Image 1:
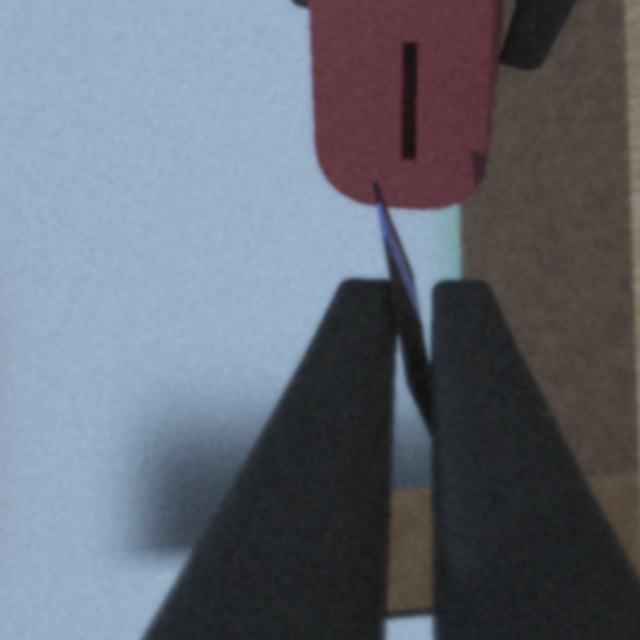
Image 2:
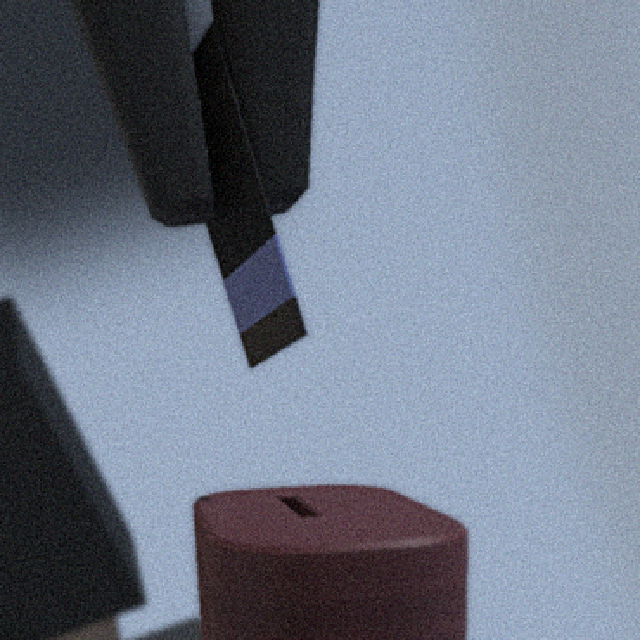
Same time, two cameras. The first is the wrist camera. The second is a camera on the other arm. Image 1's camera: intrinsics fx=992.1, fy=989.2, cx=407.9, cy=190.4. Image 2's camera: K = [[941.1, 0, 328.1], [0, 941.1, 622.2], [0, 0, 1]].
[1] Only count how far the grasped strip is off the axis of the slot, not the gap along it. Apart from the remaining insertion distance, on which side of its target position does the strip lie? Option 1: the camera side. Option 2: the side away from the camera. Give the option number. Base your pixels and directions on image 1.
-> 2
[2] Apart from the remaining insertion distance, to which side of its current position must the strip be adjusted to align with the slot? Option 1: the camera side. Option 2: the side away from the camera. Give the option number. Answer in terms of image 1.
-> 1
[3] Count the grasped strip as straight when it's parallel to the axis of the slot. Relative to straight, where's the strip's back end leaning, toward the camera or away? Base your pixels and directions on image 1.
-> It's leaning away from the camera.
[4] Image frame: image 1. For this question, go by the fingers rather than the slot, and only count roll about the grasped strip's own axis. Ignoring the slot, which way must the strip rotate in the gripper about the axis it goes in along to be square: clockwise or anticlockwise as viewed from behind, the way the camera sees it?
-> clockwise
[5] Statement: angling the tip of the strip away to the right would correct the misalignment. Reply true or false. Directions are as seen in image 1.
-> true
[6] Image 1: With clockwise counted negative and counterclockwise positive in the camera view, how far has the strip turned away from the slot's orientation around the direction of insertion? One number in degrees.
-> +17°
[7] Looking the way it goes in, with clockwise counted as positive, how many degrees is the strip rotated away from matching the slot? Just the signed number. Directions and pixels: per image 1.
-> -17
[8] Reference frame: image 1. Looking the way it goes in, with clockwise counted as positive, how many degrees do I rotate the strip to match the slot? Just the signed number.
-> +17
